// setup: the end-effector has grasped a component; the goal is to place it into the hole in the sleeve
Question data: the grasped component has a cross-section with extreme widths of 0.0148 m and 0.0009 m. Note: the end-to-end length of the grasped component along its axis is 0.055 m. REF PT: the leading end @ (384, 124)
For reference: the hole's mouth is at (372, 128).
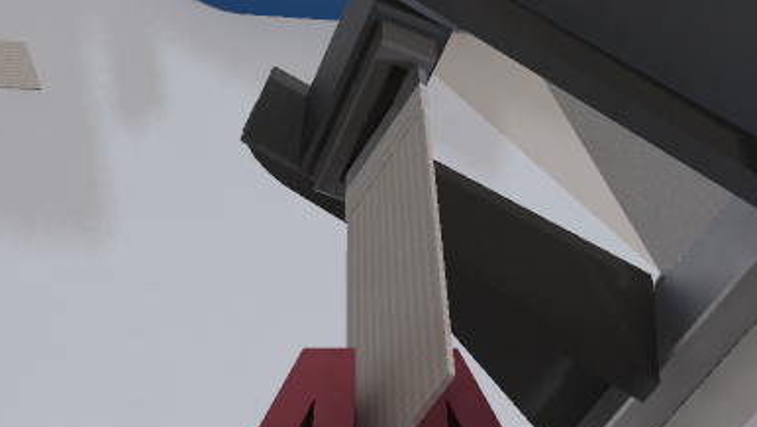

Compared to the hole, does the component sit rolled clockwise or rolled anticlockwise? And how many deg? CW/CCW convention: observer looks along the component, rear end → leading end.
clockwise, 9°
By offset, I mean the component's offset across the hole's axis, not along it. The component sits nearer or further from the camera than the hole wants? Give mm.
Nearer, 1.7 mm.
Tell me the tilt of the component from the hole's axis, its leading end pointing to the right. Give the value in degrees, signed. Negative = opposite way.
-1
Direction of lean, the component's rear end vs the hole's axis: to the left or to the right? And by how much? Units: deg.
right, 1°
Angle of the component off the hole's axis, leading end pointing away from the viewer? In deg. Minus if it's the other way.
+3
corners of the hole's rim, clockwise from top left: (393, 65), (408, 71), (353, 188), (338, 182)
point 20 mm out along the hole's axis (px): (371, 229)
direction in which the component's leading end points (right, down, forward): [-0.02, -0.53, 0.85]
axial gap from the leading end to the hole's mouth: 2.0 mm
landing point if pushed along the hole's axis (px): (384, 115)
